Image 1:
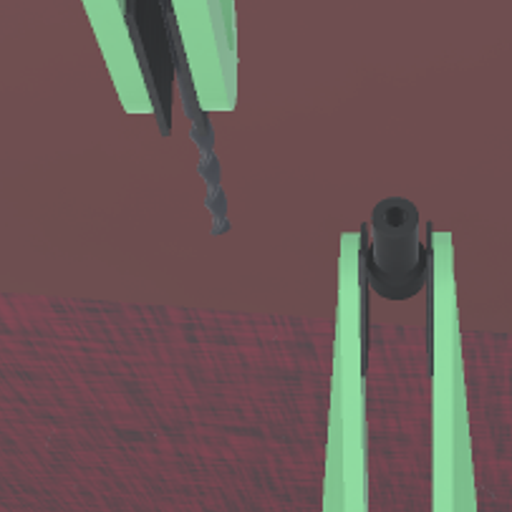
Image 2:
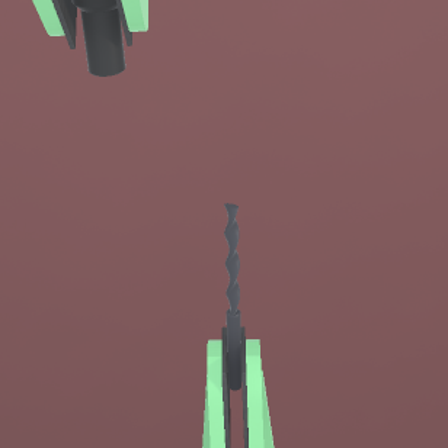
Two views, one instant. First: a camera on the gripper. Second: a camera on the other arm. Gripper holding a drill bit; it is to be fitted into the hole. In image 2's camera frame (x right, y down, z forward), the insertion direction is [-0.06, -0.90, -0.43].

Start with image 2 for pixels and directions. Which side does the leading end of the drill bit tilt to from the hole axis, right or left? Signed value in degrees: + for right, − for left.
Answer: 1
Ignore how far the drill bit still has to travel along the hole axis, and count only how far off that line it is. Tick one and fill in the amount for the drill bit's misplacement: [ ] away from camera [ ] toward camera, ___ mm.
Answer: Toward camera, 19.1 mm
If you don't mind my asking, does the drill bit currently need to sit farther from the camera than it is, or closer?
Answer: farther
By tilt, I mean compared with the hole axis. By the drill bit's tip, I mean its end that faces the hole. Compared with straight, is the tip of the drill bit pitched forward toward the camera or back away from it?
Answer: The tip is pitched forward toward the camera.
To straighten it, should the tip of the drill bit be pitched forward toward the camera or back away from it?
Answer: The tip should be pitched back away from the camera.
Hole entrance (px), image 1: (395, 216)
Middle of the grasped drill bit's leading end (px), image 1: (220, 229)
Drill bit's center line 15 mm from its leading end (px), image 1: (209, 174)
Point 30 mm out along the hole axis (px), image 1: (391, 122)
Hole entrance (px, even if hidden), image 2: (107, 70)
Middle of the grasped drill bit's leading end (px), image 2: (231, 205)
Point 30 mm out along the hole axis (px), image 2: (120, 187)
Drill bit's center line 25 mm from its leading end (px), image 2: (233, 294)
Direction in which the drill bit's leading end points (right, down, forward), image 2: [-0.04, -0.88, -0.48]
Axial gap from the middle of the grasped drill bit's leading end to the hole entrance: 26.7 mm
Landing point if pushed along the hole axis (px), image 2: (225, 92)
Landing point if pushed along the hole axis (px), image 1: (241, 304)
